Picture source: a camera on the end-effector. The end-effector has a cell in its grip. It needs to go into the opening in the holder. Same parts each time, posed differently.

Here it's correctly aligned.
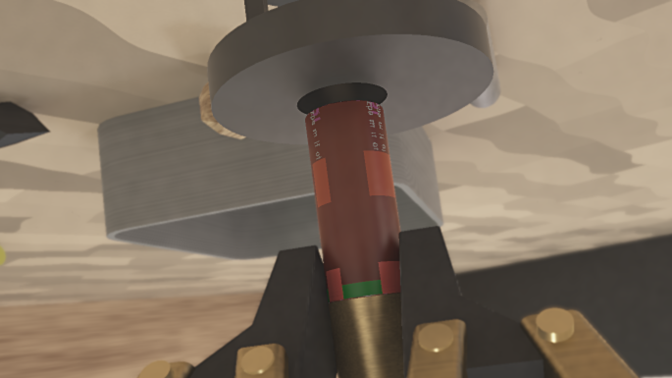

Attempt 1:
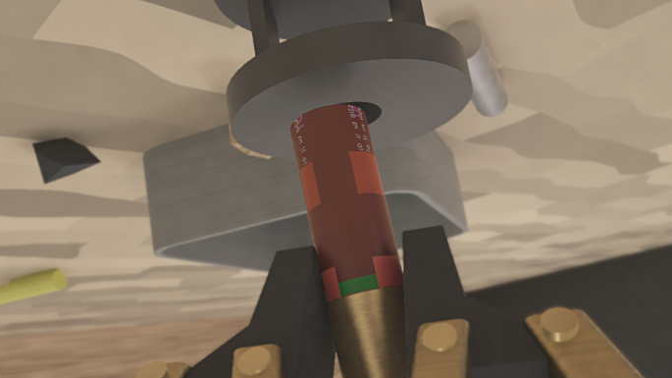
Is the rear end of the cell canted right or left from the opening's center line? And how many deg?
Right, 3°

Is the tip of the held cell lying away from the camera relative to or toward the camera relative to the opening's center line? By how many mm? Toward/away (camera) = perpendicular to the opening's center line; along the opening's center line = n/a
Toward, 15 mm

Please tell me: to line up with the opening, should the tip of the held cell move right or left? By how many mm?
Right, 3 mm
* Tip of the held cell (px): [327, 121]
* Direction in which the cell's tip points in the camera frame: [-0.21, -0.95, 0.22]

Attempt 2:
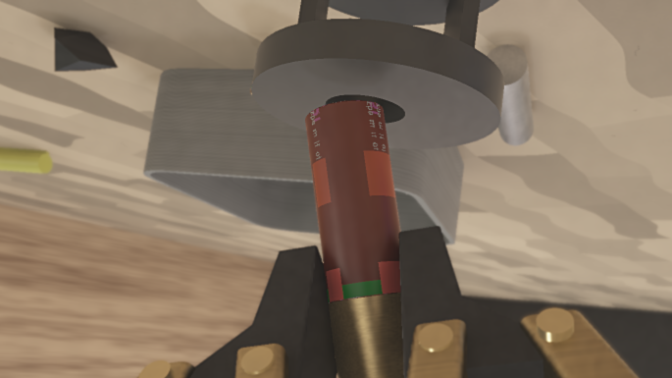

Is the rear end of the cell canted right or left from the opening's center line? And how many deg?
Right, 15°

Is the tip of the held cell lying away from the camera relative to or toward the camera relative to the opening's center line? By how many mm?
Toward, 15 mm

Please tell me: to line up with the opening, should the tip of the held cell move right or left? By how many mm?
Right, 4 mm
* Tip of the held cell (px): [343, 113]
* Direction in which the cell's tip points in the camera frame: [-0.13, -0.98, 0.13]

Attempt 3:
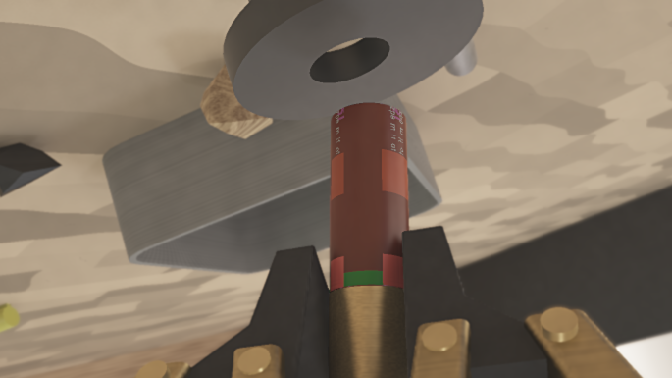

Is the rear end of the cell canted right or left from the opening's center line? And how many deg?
Left, 16°

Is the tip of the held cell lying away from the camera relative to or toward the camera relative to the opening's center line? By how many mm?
Toward, 3 mm

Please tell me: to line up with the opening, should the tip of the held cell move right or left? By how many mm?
0 mm
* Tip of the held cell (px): [368, 120]
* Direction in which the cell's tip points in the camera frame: [0.00, -0.96, 0.29]
